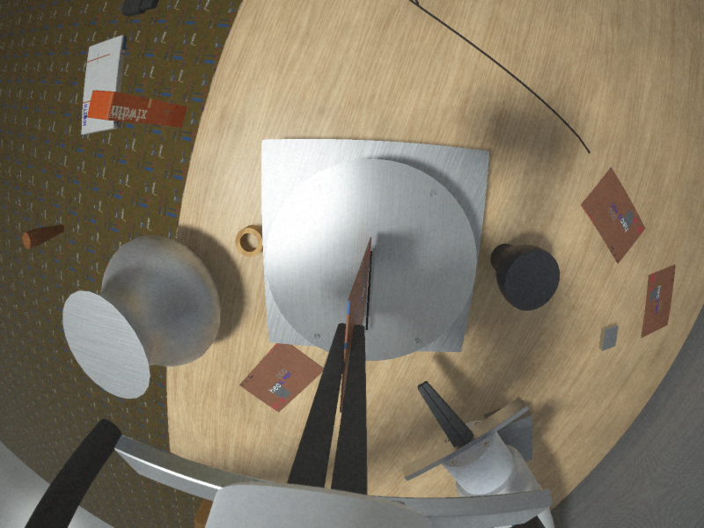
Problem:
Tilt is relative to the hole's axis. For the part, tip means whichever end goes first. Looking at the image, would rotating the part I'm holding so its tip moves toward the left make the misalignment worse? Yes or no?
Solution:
No
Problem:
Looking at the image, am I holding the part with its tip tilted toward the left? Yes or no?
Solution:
No
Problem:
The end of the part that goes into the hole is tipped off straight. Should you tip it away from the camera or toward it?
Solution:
away
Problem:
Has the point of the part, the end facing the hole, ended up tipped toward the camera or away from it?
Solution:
Toward the camera
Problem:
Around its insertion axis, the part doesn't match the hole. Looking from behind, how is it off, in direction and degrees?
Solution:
Clockwise by 2°
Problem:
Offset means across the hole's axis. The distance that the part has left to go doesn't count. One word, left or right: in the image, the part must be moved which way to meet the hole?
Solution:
right
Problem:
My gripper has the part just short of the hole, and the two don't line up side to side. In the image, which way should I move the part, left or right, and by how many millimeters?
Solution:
Right, 1.2 mm
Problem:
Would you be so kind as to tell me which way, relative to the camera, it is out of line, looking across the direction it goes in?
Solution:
Toward the camera
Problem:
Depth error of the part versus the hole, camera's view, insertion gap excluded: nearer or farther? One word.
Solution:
nearer
